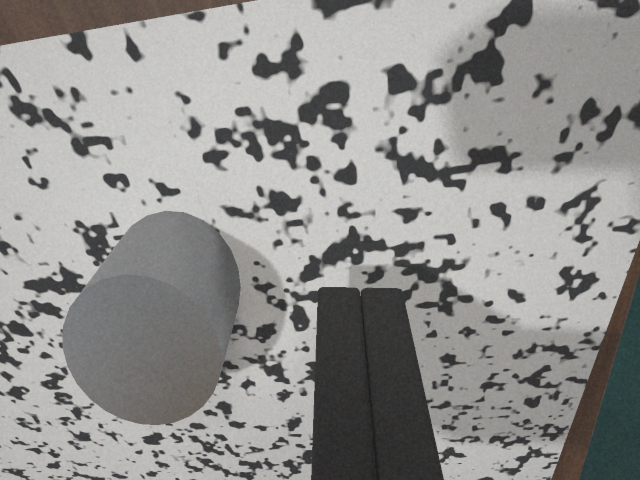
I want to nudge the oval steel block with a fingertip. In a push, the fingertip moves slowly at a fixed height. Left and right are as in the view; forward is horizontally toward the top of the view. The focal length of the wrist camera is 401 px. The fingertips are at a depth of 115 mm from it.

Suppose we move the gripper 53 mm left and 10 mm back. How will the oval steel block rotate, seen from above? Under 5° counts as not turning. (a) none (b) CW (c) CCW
a
